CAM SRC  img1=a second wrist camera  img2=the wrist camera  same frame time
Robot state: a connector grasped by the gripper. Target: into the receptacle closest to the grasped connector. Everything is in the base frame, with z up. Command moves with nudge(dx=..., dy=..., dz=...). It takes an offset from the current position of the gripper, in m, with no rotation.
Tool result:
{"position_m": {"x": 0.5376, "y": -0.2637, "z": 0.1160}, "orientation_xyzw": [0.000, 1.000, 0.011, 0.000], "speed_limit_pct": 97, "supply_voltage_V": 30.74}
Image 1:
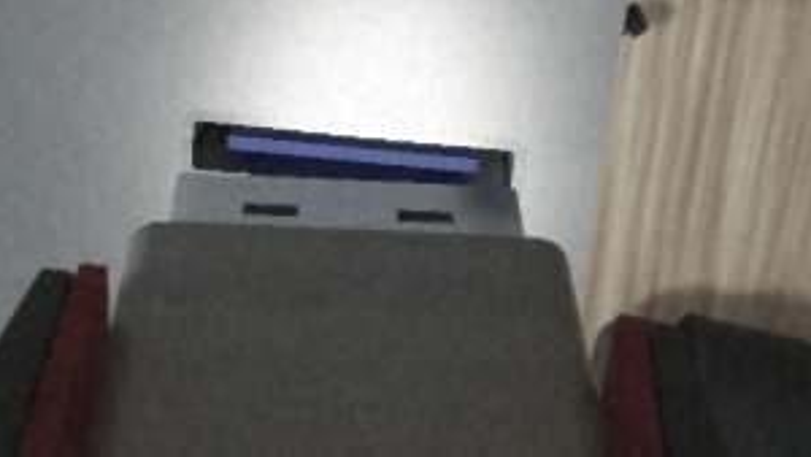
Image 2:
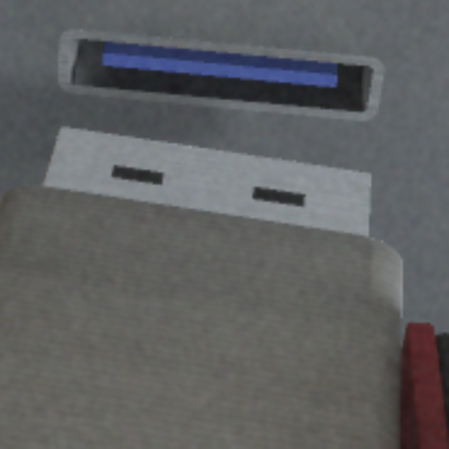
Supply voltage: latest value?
30.74 V
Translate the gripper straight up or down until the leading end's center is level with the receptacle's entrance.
nudge(dx=0.0000, dy=0.0000, dz=-0.0092)
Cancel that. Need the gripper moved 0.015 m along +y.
nudge(dx=0.0000, dy=0.0150, dz=0.0000)
